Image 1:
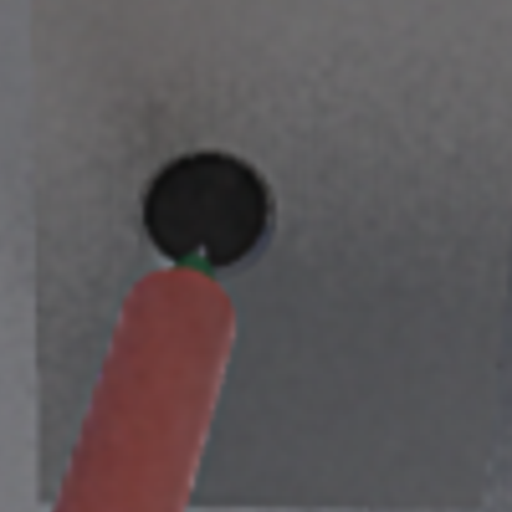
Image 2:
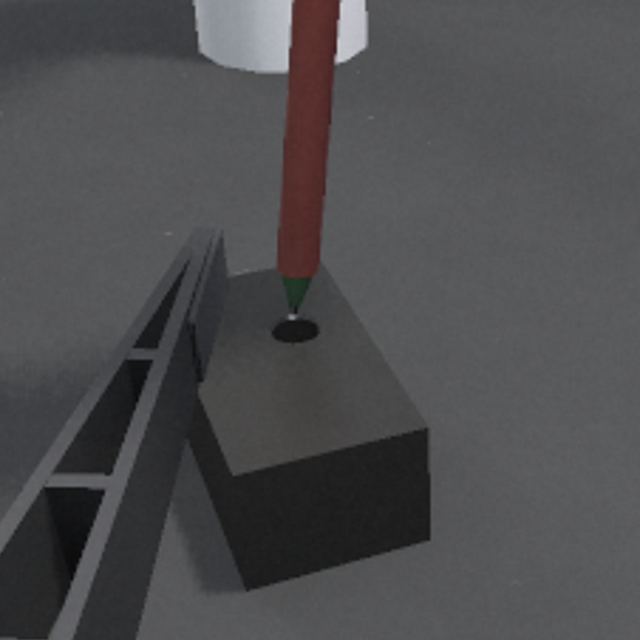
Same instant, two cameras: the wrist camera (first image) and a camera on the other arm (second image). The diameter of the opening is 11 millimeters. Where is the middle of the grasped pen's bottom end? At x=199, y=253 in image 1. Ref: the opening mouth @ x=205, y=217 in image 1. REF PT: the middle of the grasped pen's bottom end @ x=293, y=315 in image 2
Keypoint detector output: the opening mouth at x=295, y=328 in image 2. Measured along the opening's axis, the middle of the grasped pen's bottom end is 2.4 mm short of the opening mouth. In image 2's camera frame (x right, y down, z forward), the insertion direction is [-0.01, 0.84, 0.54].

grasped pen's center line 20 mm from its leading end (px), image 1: x=164, y=364
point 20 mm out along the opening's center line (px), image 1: x=203, y=326
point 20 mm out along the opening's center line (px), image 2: x=289, y=255
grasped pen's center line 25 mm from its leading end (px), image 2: x=300, y=219
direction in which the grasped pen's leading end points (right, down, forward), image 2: [-0.13, 0.87, 0.48]
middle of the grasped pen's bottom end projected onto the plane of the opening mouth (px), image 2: x=294, y=323
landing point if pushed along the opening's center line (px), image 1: x=200, y=240

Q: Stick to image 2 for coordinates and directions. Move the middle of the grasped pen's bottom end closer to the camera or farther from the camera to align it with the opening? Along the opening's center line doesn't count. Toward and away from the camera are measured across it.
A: closer

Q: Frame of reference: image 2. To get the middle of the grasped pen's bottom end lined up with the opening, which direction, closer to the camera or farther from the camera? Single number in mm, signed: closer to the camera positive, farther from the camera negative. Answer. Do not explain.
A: +2

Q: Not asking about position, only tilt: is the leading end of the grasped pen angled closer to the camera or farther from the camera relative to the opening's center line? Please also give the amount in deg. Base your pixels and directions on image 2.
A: 2 degrees closer

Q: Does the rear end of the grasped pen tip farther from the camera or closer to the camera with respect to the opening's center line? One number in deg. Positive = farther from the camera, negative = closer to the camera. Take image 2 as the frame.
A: +2

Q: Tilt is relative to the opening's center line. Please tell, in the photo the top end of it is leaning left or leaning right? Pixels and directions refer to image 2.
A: right

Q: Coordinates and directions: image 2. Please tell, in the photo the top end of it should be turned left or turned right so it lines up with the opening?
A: left

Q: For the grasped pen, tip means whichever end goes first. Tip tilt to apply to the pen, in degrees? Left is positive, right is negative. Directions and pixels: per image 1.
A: +8°

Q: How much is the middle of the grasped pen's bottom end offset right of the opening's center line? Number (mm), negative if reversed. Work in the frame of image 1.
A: 0
